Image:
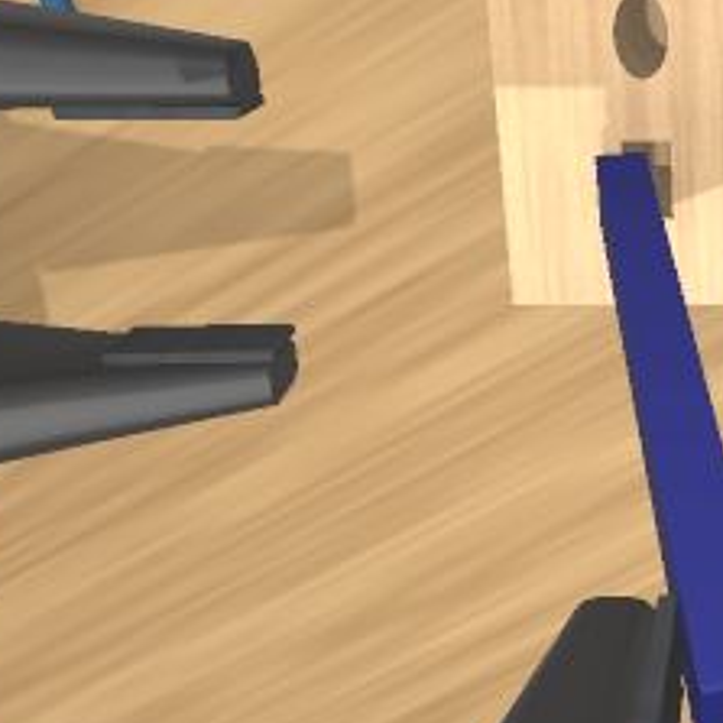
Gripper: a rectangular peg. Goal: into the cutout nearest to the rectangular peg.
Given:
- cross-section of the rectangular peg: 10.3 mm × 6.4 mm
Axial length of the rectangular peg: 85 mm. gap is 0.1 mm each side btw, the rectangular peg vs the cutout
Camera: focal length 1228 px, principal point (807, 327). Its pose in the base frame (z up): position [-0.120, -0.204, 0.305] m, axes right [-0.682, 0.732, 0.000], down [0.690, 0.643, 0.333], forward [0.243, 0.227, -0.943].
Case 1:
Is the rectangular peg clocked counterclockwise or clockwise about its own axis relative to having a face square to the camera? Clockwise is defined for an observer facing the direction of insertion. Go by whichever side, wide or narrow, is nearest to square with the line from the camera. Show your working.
Across its tip, its midline runs from (597, 189) to (646, 185)
Square to the camera, that would run from (597, 192) to (646, 182)
So it's rolled about 8° clockwise
Answer: clockwise
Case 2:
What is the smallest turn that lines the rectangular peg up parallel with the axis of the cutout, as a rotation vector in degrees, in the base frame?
[21, -3, 0]
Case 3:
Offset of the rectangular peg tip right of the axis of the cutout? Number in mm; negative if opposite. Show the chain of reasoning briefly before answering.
Tip at (622, 187), cutout at (647, 180)
Gap along the axis ≈ 3.2 mm
Pushed straight in, it lands at (625, 181)
Its miss has a component of 21.6 px left
Scale that way ≈ 7.51 px/mm
Offset = 21.6 / 7.51 = 2.9 mm
Answer: -2.9
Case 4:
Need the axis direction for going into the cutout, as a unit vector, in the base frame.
[0.00, 0.00, -1.00]
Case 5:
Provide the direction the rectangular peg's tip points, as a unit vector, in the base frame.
[-0.05, -0.36, -0.93]
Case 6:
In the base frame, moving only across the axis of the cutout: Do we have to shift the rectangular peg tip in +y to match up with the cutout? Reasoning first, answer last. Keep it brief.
Move right ≈ 2.9 mm, along [-0.68, 0.73, 0.00]
Move down in the image ≈ -0.1 mm, along [0.73, 0.68, 0.00]
y: 2.9 × 0.73 + -0.1 × 0.68 = 2.0 mm
Answer: yes
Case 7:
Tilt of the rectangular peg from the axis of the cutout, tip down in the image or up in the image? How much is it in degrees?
17 degrees up
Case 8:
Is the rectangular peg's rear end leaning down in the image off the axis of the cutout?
yes
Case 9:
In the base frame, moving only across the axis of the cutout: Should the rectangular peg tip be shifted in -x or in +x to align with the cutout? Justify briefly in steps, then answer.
Move right ≈ 2.9 mm, along [-0.68, 0.73, 0.00]
Move down in the image ≈ -0.1 mm, along [0.73, 0.68, 0.00]
x: 2.9 × -0.68 + -0.1 × 0.73 = -2.0 mm
Answer: -x
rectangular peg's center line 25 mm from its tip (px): (645, 293)
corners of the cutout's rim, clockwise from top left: (619, 141), (670, 141), (673, 219), (623, 219)
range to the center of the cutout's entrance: 16.6 cm
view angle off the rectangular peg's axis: 30 degrees
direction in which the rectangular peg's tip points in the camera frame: [-0.23, -0.58, 0.78]
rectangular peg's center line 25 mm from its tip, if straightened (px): (590, 237)
